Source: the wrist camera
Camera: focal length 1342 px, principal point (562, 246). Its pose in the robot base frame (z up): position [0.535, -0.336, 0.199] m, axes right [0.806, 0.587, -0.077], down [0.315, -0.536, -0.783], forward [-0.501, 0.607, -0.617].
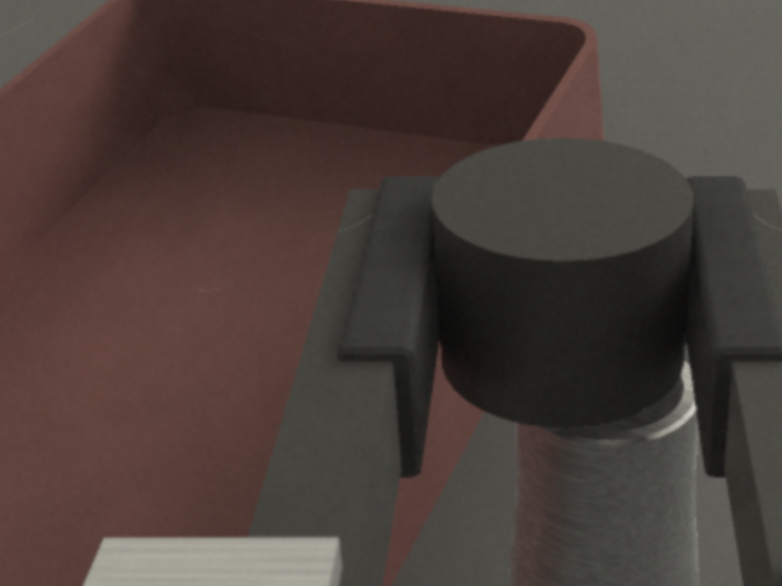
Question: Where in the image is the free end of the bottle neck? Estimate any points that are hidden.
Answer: (607, 384)

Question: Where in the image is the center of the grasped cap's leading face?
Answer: (562, 354)

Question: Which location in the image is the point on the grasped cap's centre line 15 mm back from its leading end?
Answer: (562, 255)

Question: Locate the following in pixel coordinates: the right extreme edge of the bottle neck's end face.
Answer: (696, 385)

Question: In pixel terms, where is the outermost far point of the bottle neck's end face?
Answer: (607, 334)

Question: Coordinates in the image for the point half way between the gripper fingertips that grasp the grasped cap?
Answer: (562, 233)

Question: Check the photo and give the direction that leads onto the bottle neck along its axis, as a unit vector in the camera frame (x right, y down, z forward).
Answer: [0.00, 0.86, 0.50]

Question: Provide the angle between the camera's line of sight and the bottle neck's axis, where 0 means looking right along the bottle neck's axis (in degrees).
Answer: 54 degrees

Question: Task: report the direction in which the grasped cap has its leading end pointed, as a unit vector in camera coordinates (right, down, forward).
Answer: [0.00, 0.86, 0.50]

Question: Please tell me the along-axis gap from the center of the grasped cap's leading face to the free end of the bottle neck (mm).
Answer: 8 mm

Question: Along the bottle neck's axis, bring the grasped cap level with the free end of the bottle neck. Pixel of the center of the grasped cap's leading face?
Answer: (562, 406)

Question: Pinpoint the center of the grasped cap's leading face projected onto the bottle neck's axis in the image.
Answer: (608, 333)

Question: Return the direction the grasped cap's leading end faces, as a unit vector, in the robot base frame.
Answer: [0.02, -0.16, -0.99]

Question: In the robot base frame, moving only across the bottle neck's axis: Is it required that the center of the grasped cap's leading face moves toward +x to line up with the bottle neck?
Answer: Yes

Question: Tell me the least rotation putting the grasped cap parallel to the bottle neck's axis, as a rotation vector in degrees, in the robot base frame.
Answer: [0, 0, 0]

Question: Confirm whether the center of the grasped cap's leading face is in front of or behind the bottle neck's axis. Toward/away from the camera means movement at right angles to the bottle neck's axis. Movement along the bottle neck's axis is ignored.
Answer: In front
